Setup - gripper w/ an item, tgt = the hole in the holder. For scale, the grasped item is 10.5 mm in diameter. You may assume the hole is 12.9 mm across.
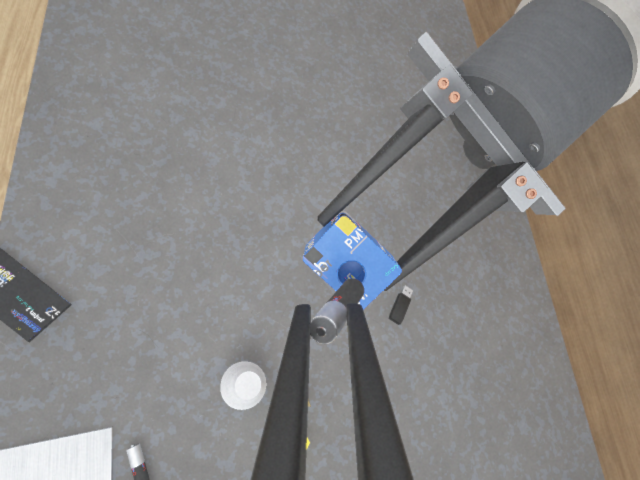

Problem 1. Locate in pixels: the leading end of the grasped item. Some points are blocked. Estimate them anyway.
[353, 289]
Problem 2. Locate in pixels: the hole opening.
[351, 274]
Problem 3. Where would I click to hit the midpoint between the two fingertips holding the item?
[328, 309]
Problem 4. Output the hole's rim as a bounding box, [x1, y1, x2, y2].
[338, 261, 365, 287]
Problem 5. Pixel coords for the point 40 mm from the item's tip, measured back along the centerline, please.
[326, 325]
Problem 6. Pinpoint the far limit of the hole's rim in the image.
[354, 287]
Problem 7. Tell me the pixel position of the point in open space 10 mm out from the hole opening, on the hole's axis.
[353, 281]
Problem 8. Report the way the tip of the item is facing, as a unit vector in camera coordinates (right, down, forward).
[0.33, -0.20, 0.92]
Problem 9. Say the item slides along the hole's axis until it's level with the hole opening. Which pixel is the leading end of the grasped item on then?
[352, 283]
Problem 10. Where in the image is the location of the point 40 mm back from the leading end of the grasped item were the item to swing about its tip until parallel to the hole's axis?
[361, 329]
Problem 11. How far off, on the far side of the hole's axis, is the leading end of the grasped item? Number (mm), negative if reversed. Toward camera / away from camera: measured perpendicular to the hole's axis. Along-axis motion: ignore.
4.2
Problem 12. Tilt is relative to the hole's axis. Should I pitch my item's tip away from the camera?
No.
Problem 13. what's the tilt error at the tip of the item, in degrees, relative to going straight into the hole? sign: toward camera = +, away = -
-4°
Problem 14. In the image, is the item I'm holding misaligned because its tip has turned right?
Yes
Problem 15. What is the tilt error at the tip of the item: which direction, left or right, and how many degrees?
Right, 18°
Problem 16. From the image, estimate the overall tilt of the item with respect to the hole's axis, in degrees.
18°
